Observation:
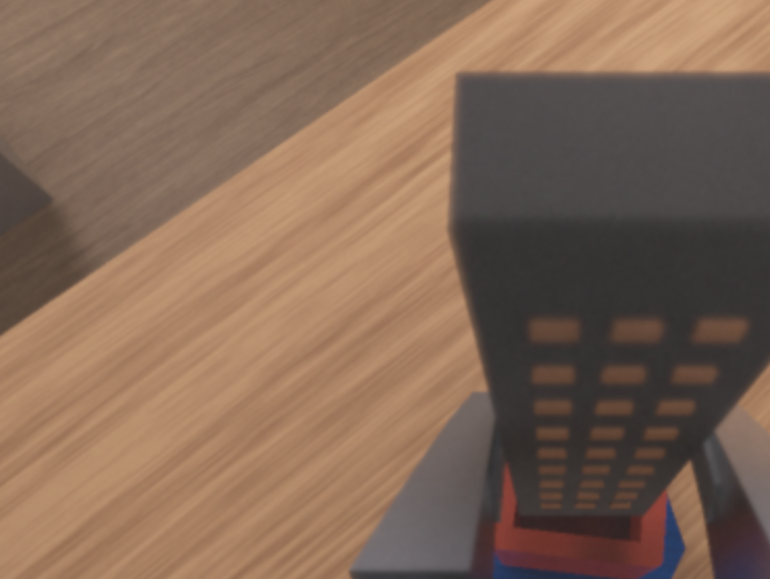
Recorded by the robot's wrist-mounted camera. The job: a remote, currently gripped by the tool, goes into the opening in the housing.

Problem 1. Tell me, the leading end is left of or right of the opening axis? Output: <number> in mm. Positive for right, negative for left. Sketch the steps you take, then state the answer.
Leading end at (581, 487), opening at (579, 503)
Gap along the axis ≈ 11.1 mm
Pushed straight in, it lands at (579, 495)
Its miss has a component of 0.2 px right
Scale that way ≈ 3.4 px/mm
Offset = 0.2 / 3.4 = 0.1 mm
Answer: +0.1
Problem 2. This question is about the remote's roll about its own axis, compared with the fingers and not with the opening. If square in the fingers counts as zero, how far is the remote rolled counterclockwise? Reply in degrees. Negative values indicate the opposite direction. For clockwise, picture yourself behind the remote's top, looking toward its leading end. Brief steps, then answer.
Across its leading end, its midline runs from (522, 487) to (640, 487)
Square in the fingers, that would run from (522, 487) to (640, 487)
So it's rolled about 0°
Answer: 0
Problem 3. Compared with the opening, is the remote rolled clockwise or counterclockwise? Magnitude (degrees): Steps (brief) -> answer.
Across its leading end, its midline runs from (522, 487) to (640, 487)
Matched to the opening, that would run from (523, 480) to (640, 494)
So it's rolled about 7° counterclockwise
Answer: 7 deg counterclockwise
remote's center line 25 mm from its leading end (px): (586, 465)
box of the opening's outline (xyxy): [512, 465, 645, 542]
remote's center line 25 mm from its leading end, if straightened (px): (586, 465)
